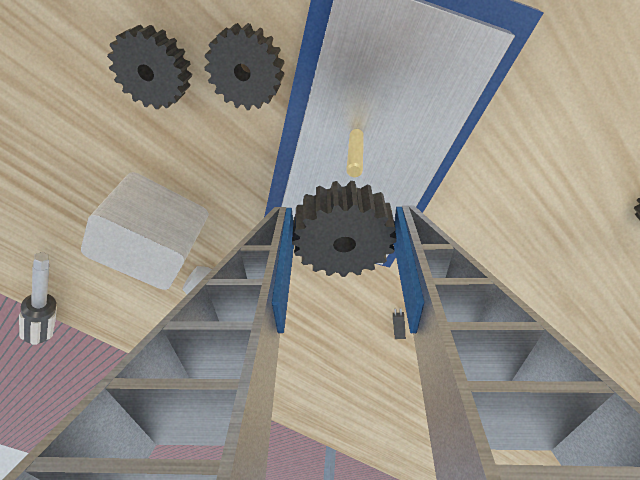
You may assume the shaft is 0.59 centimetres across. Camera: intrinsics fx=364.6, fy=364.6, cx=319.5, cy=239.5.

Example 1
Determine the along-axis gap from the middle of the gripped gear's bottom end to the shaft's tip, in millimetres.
27.0 mm
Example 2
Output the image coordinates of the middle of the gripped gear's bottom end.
(342, 220)
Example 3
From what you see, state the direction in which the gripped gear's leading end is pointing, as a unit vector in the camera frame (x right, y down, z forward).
[-0.01, -0.72, 0.69]
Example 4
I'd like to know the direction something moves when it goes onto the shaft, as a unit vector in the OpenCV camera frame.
[0.10, -0.67, 0.74]
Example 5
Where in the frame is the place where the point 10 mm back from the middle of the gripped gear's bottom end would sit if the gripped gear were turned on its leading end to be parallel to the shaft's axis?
(340, 241)
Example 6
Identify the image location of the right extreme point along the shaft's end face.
(360, 171)
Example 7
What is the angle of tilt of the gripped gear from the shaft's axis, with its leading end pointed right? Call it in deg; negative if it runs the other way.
-6
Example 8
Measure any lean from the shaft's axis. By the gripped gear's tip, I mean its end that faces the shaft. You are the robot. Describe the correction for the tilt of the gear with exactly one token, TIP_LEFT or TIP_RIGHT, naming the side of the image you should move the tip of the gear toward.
TIP_RIGHT
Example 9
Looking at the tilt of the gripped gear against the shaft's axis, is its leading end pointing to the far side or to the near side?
near side
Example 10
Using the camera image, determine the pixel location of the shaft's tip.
(354, 171)
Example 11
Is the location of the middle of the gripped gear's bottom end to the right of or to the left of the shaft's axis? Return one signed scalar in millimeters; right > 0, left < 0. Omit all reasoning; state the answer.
-2.7
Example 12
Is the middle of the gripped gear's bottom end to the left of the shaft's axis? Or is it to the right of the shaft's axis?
left
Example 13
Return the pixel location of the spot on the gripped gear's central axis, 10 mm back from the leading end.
(344, 243)
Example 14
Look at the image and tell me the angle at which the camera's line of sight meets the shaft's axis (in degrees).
32°
